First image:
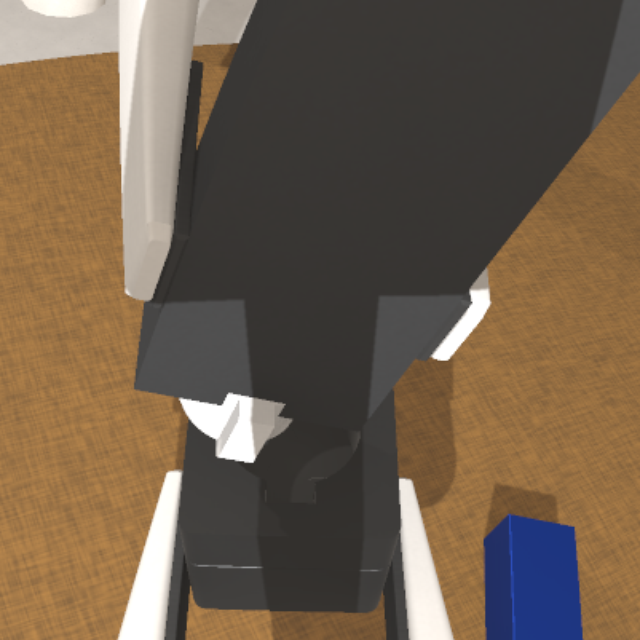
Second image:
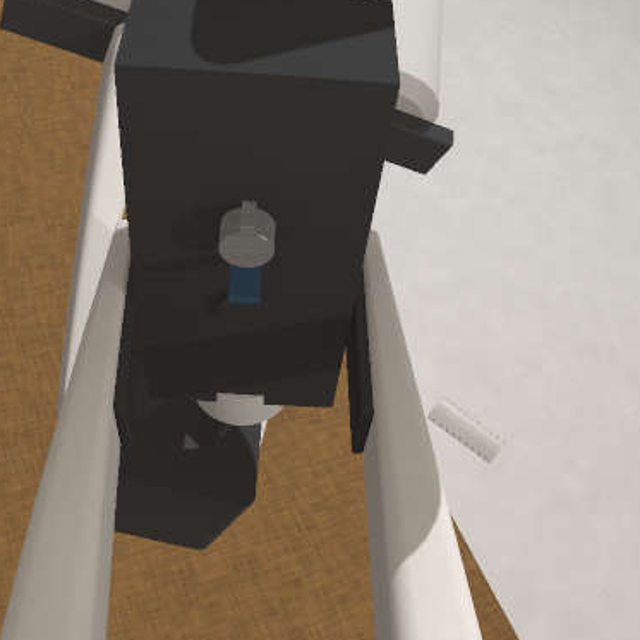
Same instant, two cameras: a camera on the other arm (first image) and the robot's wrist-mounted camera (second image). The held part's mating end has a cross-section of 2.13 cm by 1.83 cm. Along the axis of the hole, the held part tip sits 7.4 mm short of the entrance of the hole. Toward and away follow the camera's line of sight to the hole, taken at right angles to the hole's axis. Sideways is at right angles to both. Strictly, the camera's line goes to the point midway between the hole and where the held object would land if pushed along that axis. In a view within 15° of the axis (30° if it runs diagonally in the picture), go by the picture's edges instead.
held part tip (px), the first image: [231, 399]
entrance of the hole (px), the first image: [292, 426]
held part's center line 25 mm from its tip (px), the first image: [290, 286]
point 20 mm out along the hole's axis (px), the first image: [296, 340]
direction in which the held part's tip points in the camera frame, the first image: [-0.42, 0.50, 0.76]
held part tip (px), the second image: [241, 388]
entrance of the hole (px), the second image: [181, 396]
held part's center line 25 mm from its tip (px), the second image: [244, 309]
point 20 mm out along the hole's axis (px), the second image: [215, 345]
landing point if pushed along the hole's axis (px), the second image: [228, 405]
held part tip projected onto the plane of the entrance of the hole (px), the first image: [232, 428]
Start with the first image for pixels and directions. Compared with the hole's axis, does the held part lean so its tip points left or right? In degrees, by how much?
left, 18.3°
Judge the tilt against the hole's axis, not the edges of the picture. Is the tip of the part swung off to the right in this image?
No.
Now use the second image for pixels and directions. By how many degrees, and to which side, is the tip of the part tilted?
16.8° to the right
